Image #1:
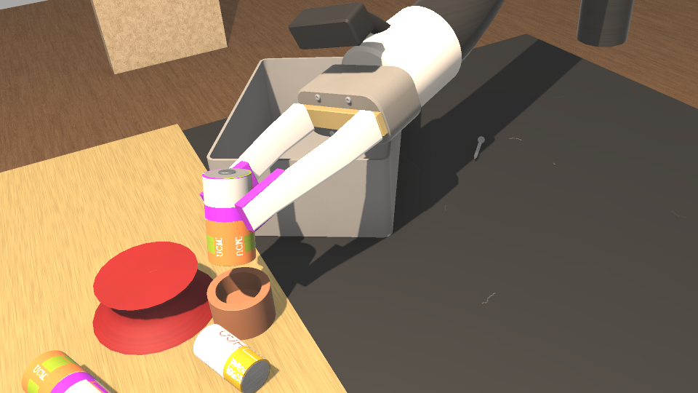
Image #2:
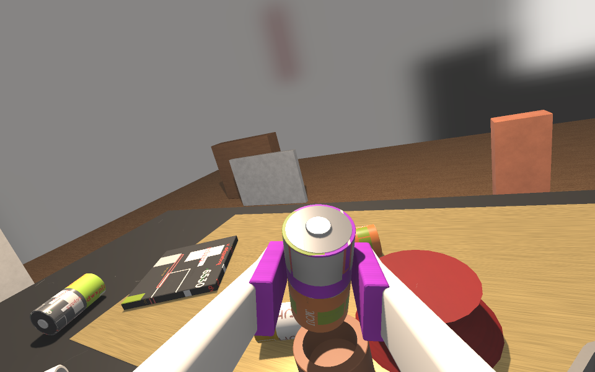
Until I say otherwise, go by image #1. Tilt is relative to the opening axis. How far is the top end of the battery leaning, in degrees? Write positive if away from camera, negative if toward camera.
+18.9°
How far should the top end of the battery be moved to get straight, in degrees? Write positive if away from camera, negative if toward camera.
-18.9°
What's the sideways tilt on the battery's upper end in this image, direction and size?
Right, 8.5°
